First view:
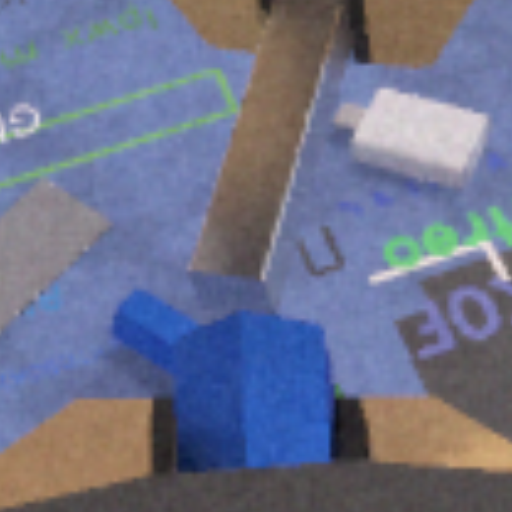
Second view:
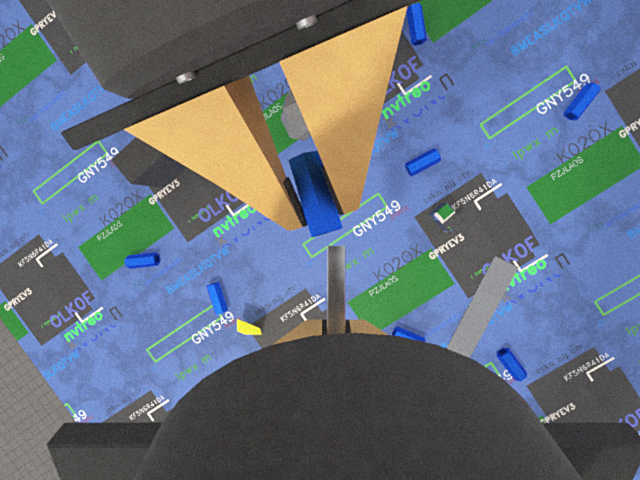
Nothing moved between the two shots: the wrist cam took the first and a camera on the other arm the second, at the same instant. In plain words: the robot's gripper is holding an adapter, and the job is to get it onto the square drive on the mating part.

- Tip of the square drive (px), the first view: [232, 295]
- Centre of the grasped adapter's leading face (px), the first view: [254, 350]
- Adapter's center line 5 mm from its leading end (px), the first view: [256, 408]
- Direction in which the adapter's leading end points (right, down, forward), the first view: [-0.01, -0.78, 0.63]
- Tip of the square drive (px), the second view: [335, 245]
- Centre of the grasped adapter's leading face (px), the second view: [327, 233]
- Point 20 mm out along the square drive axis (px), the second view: [335, 189]
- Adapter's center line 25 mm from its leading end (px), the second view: [307, 165]
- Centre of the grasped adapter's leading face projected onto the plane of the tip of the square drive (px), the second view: [327, 245]
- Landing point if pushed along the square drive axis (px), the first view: [268, 299]

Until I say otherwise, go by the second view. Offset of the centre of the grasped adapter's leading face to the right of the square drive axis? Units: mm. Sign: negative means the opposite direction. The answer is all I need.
-3.0

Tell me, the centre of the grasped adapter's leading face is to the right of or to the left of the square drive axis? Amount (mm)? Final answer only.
Left, 3.0 mm

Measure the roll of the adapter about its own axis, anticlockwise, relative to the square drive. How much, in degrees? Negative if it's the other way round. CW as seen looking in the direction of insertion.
-2.1

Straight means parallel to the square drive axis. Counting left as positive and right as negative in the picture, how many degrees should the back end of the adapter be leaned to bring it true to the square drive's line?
-16.6°

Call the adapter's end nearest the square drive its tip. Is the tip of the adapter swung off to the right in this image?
Yes.

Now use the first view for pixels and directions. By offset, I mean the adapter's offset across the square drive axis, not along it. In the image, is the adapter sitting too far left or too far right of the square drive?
Right
